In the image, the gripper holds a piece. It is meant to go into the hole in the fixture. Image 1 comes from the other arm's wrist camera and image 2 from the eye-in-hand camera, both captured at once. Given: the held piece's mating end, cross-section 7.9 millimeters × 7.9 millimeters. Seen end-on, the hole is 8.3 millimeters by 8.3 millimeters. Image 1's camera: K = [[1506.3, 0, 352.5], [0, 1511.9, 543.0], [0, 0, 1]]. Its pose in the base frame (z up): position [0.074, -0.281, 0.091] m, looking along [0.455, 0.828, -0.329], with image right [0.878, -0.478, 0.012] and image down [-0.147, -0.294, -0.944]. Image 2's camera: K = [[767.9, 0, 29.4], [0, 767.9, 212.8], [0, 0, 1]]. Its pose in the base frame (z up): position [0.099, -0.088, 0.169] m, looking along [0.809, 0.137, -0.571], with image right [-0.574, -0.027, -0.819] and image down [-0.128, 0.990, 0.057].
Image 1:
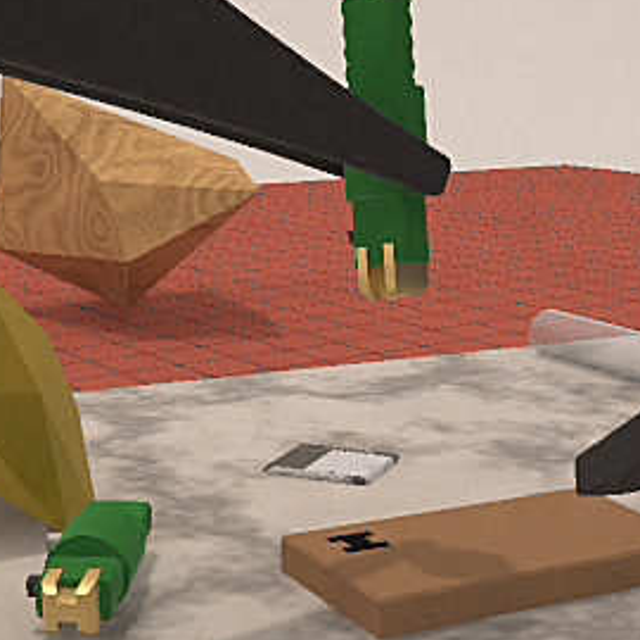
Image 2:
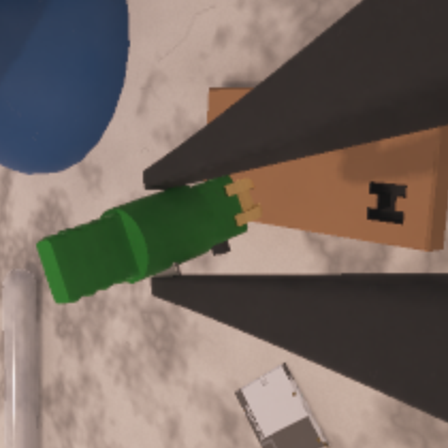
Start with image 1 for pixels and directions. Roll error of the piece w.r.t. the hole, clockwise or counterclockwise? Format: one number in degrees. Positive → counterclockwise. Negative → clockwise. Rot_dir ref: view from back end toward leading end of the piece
18
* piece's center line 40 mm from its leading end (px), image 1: (377, 40)
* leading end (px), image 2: (246, 198)
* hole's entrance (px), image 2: (386, 202)
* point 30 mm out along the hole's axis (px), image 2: (303, 210)
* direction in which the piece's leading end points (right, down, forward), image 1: [0.07, 0.99, 0.13]
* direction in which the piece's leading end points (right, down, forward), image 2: [0.82, -0.27, 0.51]

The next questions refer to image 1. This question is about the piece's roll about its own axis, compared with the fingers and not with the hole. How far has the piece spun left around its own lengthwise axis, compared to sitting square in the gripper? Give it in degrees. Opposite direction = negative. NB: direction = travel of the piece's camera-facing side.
-5

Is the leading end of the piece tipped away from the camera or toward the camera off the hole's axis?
toward

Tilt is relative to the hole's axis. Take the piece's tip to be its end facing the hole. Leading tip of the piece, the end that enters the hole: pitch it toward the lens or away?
Away
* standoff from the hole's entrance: 41.6 mm
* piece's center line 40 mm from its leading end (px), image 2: (86, 259)
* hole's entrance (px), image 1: (358, 541)
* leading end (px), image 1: (394, 297)
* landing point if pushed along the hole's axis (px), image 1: (389, 541)

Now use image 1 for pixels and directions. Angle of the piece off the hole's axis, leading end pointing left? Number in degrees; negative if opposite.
-5
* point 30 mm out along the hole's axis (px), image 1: (360, 368)
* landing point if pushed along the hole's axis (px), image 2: (366, 190)

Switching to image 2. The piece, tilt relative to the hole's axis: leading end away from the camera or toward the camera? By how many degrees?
toward, 4°

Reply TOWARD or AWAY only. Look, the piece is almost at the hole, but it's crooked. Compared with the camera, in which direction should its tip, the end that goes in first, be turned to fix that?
AWAY
